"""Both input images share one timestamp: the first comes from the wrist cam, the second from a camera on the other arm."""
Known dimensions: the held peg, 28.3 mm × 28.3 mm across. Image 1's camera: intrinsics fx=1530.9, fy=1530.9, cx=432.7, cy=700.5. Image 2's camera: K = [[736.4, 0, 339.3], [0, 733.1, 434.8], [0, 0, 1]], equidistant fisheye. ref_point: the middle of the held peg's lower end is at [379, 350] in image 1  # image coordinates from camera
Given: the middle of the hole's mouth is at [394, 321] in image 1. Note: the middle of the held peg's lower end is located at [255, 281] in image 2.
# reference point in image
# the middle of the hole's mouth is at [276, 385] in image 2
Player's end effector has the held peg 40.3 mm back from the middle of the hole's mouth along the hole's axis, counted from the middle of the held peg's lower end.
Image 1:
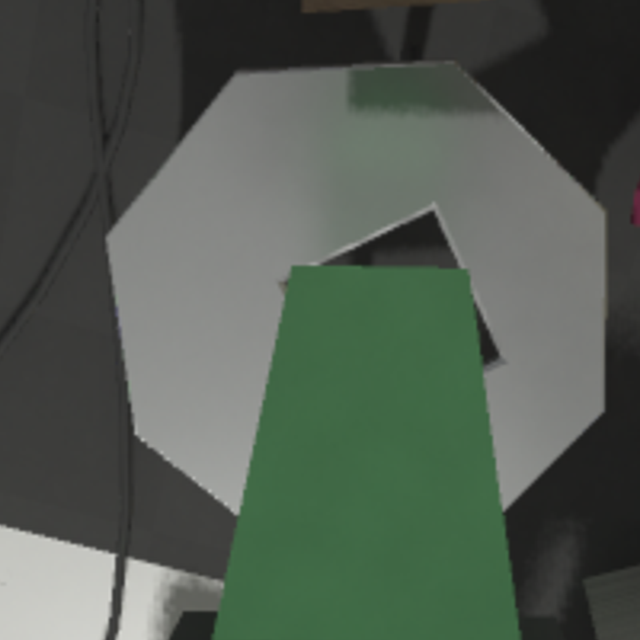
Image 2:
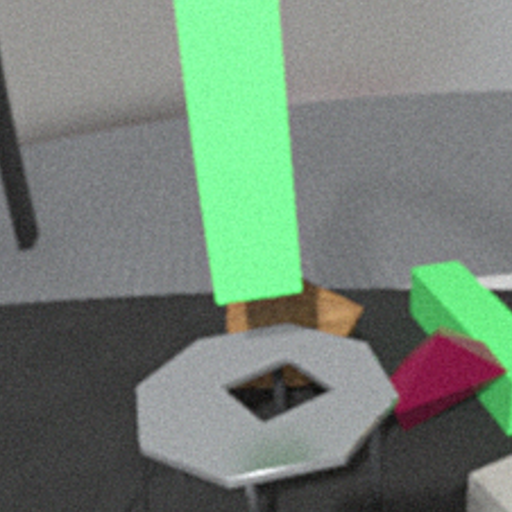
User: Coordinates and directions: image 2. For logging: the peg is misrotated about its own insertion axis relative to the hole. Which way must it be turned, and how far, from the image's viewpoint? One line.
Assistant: counterclockwise 27 degrees
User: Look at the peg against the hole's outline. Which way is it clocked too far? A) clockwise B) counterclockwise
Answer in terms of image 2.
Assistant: A
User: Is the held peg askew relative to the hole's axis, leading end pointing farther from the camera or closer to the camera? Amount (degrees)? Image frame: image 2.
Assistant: farther, 1°
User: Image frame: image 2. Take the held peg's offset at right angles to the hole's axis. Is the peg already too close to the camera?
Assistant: No
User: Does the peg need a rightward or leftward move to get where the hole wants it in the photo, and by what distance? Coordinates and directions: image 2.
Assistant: Rightward, 2.8 mm
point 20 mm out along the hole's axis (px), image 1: [394, 354]
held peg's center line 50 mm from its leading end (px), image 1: [375, 469]
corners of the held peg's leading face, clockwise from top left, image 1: [299, 270], [460, 273], [455, 425], [302, 423]
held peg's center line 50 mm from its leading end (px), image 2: [239, 145]
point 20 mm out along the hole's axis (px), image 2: [270, 339]
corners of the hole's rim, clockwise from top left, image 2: [219, 384], [287, 354], [335, 387], [263, 421]
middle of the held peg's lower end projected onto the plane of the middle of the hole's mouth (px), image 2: [267, 376]
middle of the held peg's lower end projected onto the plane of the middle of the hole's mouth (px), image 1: [381, 285]
